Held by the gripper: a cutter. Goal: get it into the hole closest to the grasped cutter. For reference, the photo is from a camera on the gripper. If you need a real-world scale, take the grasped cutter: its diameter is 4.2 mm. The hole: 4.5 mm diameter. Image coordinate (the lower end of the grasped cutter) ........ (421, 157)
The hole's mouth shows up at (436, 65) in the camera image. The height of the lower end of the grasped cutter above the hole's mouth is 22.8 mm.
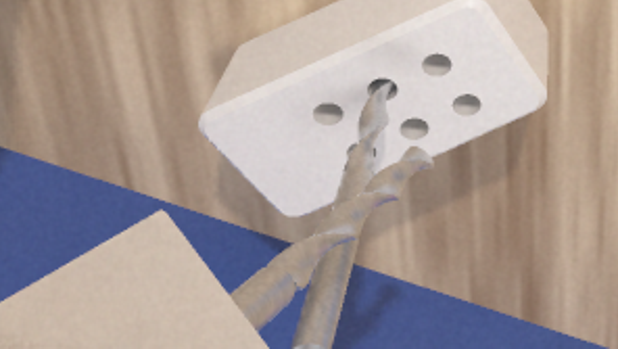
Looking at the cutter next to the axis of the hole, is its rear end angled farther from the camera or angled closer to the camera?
closer
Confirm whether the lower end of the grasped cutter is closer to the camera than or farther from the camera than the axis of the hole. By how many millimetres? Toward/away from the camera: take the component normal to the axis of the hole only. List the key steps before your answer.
Leading end at (421, 157), hole at (436, 65)
Gap along the axis ≈ 22.8 mm
Pushed straight in, it lands at (441, 53)
Its miss has a component of 12.2 px closer to the camera
Scale that way ≈ 5.25 px/mm
Offset = 12.2 / 5.25 = 2.3 mm
Answer: 2.3 mm closer
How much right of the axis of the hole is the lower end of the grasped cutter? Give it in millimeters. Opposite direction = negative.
+0.4
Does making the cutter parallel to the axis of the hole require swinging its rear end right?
yes
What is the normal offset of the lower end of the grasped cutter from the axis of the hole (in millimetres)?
2.4
